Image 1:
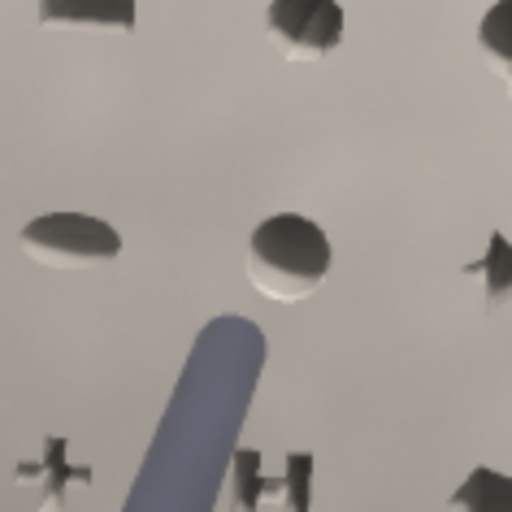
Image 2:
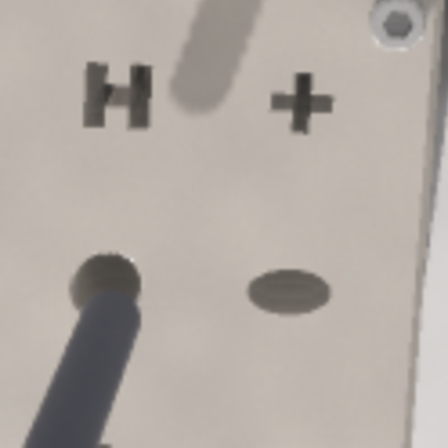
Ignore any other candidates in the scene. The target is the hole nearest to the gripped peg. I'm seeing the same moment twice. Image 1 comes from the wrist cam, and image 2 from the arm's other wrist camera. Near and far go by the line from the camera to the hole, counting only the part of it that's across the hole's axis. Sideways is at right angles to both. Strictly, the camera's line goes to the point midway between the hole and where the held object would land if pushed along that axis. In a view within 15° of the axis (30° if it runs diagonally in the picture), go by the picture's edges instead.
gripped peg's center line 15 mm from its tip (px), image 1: (181, 475)
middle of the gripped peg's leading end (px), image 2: (110, 320)
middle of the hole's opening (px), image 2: (106, 287)
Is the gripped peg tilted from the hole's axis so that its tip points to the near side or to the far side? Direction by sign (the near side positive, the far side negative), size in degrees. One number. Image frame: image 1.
0.8
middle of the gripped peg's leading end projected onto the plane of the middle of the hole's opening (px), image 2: (130, 261)
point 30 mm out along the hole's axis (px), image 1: (189, 482)
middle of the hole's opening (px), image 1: (287, 256)
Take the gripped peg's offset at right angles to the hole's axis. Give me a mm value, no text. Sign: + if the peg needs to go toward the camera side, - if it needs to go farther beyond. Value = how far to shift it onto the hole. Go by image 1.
3.9
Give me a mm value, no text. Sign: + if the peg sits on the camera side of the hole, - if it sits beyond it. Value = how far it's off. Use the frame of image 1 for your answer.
-3.9
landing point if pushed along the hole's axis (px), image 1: (259, 286)
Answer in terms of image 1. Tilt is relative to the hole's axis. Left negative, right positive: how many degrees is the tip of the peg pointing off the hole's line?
-2.3°
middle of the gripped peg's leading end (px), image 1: (230, 350)
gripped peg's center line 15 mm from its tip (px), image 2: (68, 426)
